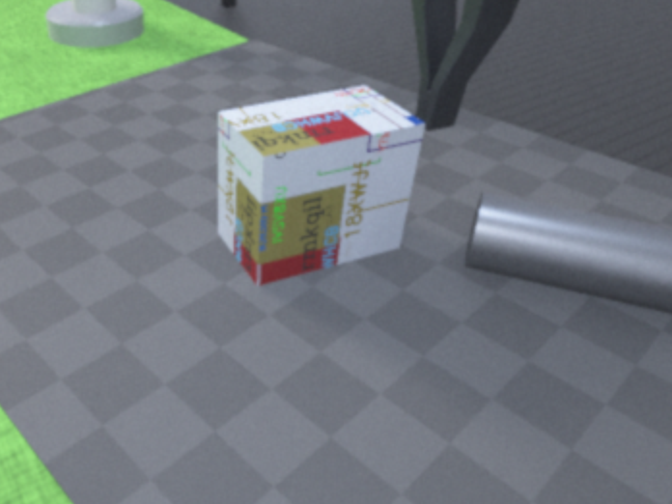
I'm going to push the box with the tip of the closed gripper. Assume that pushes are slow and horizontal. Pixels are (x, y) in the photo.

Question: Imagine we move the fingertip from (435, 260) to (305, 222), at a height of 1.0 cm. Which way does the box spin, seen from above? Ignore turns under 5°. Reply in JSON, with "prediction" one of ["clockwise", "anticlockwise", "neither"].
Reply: {"prediction": "anticlockwise"}
